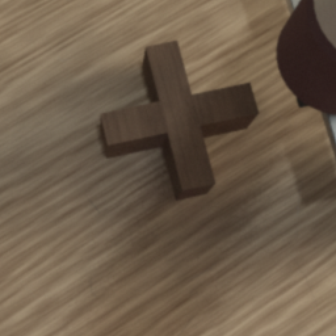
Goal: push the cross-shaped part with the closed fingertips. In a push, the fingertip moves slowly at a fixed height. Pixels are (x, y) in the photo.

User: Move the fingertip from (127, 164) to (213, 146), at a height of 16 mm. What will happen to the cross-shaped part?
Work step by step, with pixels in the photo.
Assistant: In the photo, it goes mostly right.
The center of mass is at (176, 121).
The push's line passes below the center of mass.
Pushing right, below the center of mass, turns it counterclockwise.
Answer: It slides, and turns counterclockwise by about 30° (seen from above).
